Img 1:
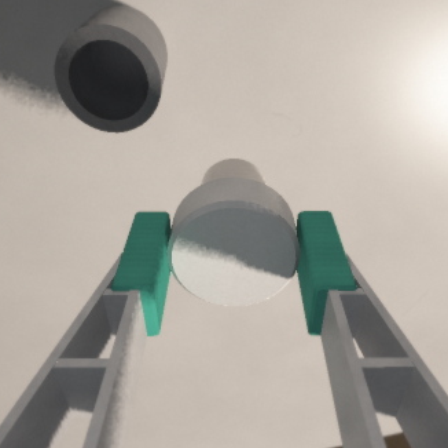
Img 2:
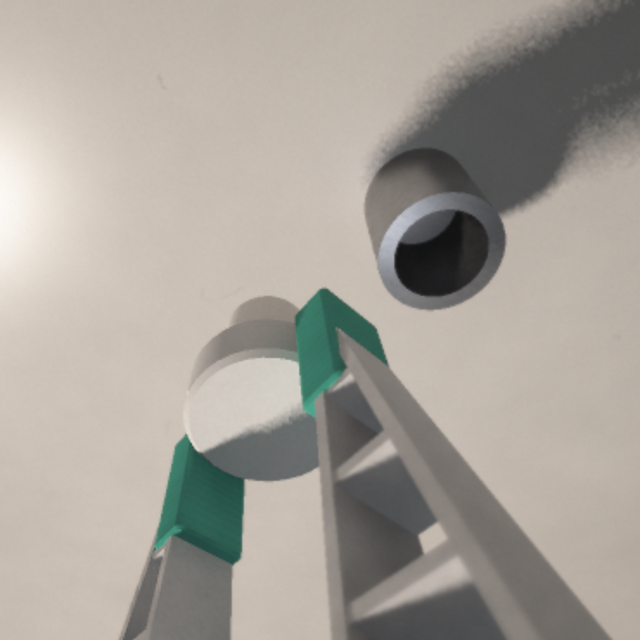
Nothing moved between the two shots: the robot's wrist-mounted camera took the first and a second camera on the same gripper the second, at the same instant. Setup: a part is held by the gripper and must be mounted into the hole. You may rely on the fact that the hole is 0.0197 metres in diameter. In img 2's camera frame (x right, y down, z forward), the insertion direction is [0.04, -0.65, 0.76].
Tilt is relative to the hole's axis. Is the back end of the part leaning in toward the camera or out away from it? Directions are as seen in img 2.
toward

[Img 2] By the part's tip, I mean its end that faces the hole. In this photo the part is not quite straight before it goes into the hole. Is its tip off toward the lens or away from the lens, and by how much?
Away from the lens, 2.9°

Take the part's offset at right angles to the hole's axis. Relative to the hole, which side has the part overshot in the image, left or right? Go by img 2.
Left

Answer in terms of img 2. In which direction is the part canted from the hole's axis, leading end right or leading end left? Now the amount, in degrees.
left, 3.0°

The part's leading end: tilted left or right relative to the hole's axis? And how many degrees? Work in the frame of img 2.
left, 3.0°
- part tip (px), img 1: (233, 188)
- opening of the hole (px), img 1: (109, 82)
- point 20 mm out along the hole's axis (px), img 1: (94, 108)
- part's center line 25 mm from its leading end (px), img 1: (233, 246)
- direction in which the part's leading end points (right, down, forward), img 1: [0.00, -0.60, 0.80]
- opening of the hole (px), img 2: (440, 255)
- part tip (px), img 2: (267, 333)
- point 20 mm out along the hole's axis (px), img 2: (462, 301)
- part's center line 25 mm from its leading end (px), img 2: (267, 406)
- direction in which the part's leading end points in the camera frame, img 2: [0.00, -0.60, 0.80]
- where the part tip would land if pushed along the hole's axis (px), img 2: (270, 293)
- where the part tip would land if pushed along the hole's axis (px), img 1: (229, 160)

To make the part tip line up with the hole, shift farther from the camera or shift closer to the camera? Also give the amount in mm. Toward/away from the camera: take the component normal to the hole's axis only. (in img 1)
closer, 16.2 mm

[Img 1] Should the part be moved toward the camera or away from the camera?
toward the camera

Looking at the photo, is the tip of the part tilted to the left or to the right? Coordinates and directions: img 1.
To the right.

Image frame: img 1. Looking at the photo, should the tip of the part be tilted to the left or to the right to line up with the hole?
To the left.
